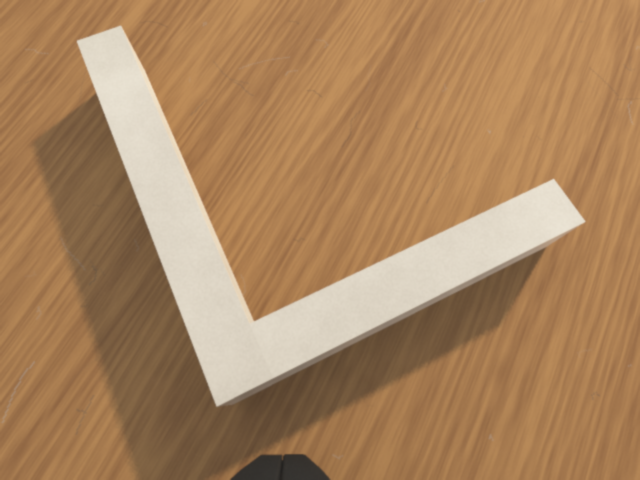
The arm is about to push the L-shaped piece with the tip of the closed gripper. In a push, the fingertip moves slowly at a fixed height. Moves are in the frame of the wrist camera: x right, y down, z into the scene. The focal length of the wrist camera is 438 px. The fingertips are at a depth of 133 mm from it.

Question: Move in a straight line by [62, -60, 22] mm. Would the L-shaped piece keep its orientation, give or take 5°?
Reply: No
